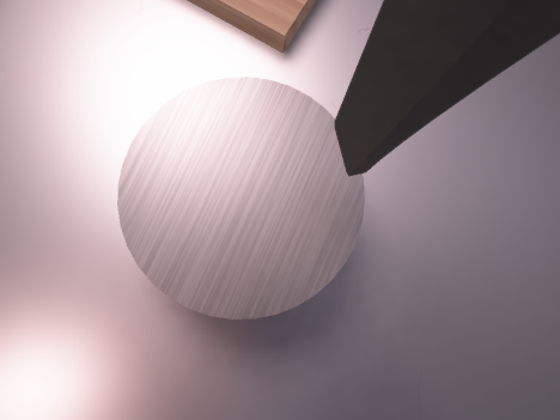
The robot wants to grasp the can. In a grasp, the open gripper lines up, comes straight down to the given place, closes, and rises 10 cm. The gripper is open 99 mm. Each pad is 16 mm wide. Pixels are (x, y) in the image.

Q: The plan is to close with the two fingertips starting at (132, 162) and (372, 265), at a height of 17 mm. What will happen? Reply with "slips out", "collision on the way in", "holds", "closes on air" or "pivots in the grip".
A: holds
